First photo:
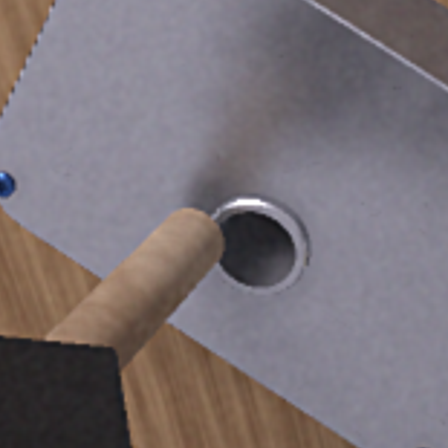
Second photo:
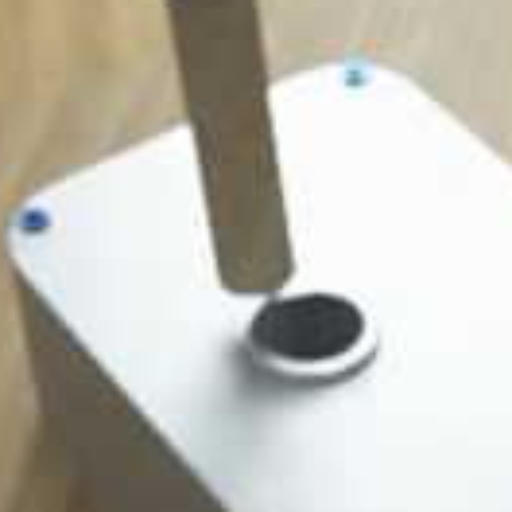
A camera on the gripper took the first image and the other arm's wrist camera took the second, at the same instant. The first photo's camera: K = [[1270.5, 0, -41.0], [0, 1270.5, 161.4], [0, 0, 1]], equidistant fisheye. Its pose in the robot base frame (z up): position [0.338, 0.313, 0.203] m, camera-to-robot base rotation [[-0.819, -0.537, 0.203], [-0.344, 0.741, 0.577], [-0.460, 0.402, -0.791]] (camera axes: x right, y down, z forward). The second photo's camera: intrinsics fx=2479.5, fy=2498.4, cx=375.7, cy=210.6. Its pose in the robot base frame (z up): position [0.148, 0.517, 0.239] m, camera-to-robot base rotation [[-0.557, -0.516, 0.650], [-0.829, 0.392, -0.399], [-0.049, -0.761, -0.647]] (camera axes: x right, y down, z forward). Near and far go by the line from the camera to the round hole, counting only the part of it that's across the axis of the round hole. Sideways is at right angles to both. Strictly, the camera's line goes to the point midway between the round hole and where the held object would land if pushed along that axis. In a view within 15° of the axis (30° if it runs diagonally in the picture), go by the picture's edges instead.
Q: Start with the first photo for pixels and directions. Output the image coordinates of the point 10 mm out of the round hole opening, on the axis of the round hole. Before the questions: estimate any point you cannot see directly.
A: (235, 282)
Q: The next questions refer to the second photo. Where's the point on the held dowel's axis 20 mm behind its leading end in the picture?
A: (233, 132)
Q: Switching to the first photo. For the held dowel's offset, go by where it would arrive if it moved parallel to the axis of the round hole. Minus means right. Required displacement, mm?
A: -8.6 mm
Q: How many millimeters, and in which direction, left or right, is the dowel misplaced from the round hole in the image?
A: 8.6 mm, left
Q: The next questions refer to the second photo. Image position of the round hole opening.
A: (313, 326)
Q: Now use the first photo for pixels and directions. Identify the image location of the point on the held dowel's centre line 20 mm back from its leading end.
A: (135, 300)
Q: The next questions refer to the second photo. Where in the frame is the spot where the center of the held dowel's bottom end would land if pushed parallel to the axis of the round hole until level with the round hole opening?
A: (259, 294)
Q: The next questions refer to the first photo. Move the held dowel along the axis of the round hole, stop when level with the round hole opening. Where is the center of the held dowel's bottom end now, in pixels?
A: (199, 229)
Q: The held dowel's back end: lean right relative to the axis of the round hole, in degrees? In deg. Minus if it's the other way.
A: -5
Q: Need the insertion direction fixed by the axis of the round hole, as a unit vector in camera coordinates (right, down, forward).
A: [0.46, -0.40, 0.79]
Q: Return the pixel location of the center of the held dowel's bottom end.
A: (192, 239)
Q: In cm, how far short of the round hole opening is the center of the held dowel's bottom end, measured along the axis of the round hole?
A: 0.33 cm
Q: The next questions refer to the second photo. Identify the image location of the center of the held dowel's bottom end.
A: (256, 273)
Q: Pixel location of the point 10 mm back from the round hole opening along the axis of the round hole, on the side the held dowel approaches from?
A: (307, 261)
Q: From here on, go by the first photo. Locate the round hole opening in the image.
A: (254, 250)
